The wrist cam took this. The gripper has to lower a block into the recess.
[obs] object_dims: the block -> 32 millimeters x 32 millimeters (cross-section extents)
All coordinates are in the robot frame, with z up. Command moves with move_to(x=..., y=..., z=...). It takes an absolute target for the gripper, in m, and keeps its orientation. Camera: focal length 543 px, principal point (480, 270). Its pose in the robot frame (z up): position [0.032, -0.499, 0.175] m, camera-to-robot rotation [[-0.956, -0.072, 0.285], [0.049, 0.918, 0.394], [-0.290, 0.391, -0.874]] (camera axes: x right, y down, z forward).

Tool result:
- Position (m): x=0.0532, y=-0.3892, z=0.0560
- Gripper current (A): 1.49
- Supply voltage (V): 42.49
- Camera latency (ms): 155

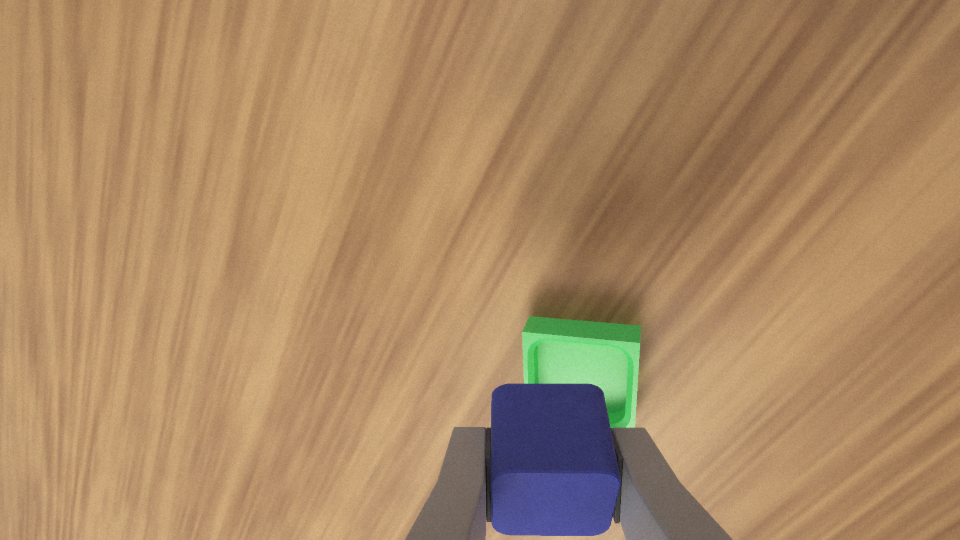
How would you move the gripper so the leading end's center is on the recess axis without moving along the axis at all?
move_to(x=0.0474, y=-0.3784, z=0.0560)
